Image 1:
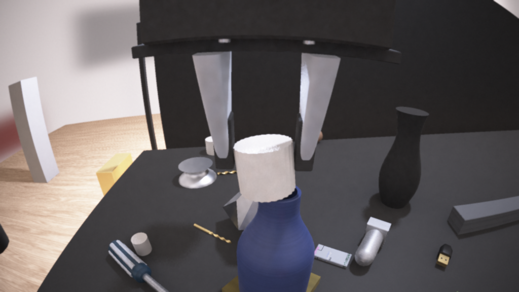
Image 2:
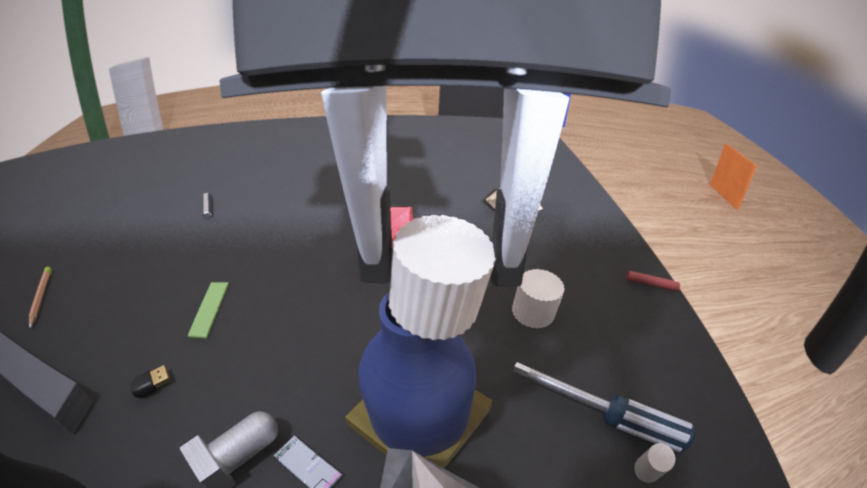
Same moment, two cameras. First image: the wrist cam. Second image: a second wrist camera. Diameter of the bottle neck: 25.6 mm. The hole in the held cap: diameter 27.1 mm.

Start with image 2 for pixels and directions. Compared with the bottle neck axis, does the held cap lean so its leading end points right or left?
Left

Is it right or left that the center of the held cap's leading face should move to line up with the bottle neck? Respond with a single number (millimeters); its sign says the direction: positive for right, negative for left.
-7

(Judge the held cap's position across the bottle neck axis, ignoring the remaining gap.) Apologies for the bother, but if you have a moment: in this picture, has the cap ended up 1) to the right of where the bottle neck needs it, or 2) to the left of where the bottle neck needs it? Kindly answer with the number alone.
1

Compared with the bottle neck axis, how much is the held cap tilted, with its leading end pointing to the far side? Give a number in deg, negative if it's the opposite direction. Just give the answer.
0.4
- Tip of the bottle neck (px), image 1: x=279, y=190
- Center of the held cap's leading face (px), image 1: x=267, y=187
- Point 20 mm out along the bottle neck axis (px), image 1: x=281, y=159
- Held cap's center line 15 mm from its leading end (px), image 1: x=265, y=164
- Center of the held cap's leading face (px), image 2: x=433, y=303
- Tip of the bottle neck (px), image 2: x=413, y=307
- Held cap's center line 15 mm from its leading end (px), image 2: x=439, y=274
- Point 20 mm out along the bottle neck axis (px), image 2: x=411, y=268
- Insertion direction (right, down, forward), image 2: [0.00, 0.76, 0.65]
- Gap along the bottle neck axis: 2 mm
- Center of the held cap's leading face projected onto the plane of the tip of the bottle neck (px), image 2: x=433, y=307
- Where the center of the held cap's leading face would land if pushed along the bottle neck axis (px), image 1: x=267, y=190

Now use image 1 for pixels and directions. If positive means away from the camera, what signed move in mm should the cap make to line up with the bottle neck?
+1 mm

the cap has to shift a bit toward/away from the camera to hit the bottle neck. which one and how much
away, 1 mm
